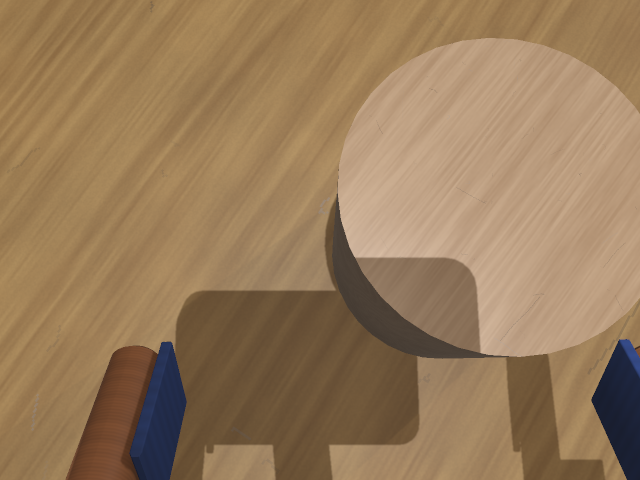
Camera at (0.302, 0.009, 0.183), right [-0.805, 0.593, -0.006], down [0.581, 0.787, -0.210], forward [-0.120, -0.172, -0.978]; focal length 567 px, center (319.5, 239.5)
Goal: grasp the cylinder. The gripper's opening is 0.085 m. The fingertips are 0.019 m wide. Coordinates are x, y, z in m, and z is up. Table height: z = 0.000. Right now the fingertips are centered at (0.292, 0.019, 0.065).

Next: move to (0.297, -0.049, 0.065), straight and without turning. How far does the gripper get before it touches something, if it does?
About 0.003 m

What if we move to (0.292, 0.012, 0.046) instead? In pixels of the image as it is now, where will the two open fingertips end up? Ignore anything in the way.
(184, 347) and (544, 345)
